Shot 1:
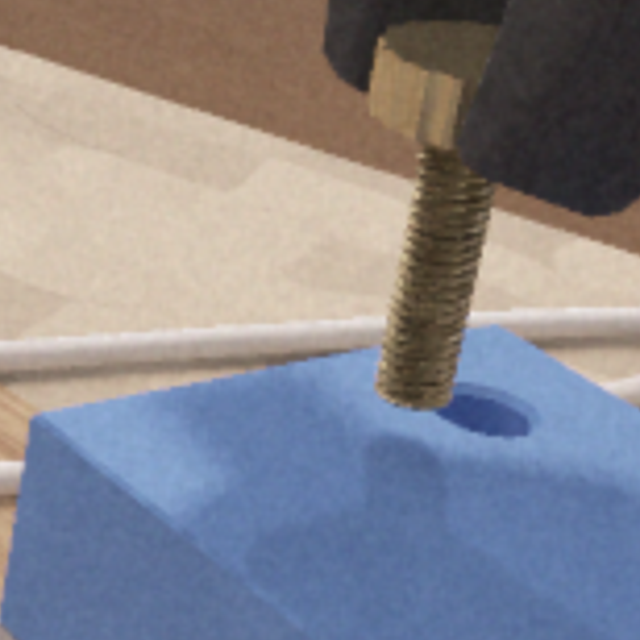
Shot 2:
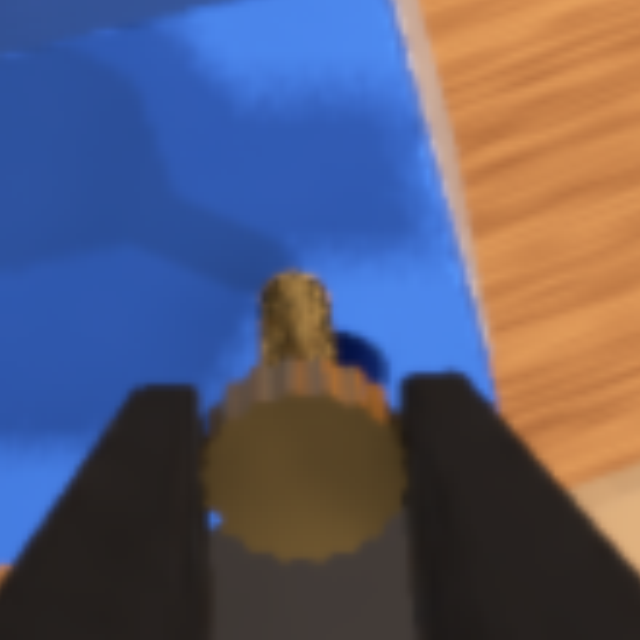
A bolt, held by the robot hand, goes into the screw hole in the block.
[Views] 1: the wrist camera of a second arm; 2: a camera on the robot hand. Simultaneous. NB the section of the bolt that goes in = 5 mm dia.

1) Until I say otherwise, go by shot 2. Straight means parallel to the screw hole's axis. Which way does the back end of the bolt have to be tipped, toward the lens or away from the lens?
Away from the lens

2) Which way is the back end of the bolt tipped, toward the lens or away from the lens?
Toward the lens

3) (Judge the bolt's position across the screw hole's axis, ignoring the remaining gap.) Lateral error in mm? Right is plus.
-3 mm

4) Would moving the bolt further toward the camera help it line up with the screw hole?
No

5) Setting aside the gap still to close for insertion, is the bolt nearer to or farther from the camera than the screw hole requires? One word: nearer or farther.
nearer

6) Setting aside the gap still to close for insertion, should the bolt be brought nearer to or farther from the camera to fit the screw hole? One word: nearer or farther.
farther
